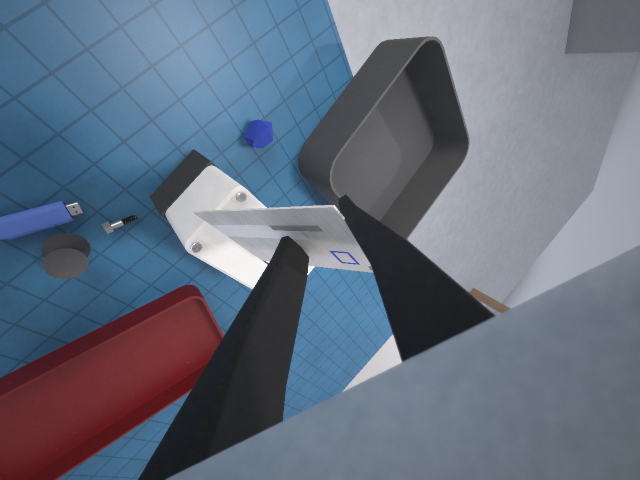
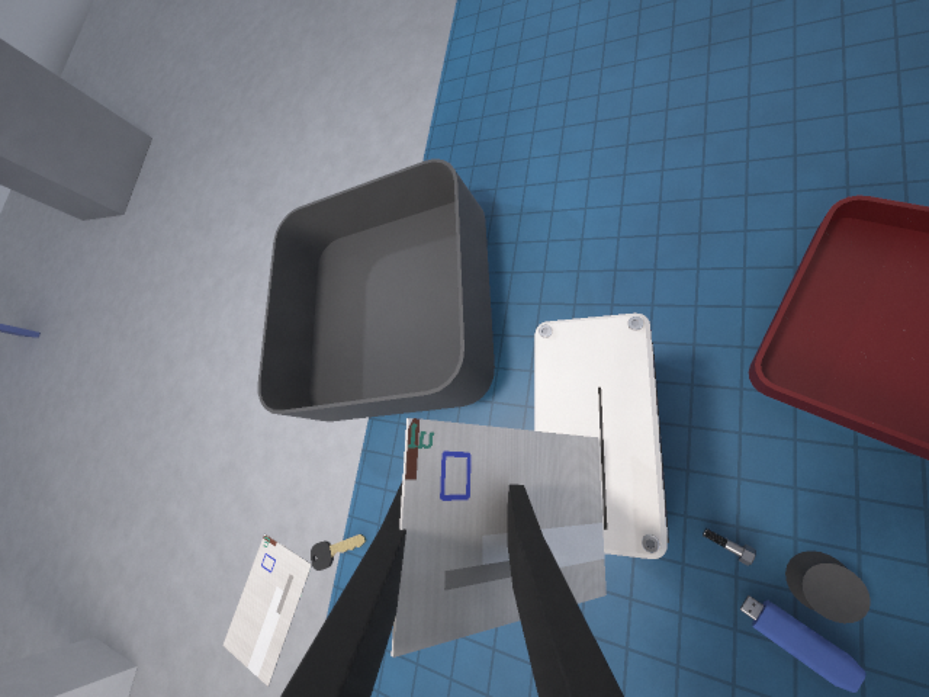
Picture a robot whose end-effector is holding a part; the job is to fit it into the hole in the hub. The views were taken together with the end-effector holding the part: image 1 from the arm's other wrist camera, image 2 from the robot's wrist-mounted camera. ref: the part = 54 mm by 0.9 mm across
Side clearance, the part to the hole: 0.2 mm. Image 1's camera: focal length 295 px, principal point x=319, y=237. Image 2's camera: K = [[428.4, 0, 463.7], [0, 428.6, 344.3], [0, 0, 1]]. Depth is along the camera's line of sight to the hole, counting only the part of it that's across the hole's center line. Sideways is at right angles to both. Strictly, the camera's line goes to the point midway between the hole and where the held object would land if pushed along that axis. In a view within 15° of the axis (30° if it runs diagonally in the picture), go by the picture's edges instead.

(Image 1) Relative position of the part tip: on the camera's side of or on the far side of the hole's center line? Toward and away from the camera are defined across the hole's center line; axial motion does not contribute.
camera's side
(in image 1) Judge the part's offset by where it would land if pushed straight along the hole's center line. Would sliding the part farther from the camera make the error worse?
No
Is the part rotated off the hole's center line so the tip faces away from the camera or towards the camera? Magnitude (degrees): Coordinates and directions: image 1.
6° away
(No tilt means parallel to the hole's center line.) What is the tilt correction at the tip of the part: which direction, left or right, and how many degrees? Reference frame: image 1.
Right, 25°
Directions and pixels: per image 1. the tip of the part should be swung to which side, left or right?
right
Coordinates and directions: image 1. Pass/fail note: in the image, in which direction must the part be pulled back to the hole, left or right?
Right
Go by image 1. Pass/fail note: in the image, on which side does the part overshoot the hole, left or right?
Left
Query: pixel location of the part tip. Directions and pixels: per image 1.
x=231, y=238
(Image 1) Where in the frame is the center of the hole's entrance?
x=250, y=251
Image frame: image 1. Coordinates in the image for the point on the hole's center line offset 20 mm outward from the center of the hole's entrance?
x=264, y=266
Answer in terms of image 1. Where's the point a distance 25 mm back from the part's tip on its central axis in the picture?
x=261, y=240
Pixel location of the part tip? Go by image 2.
x=601, y=512
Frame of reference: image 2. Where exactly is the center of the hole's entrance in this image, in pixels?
x=602, y=455
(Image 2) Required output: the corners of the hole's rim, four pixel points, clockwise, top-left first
x=598, y=389, x=601, y=389, x=607, y=526, x=603, y=526
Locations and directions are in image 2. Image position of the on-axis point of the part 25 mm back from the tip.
x=558, y=516
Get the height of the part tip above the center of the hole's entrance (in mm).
6.5
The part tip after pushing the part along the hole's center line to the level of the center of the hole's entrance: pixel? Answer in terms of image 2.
x=603, y=511
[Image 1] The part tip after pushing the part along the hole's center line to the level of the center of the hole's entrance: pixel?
x=227, y=233
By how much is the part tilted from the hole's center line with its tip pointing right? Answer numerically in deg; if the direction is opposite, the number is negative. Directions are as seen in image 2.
26
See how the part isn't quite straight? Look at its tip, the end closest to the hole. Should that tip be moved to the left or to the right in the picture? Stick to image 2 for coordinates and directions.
Left
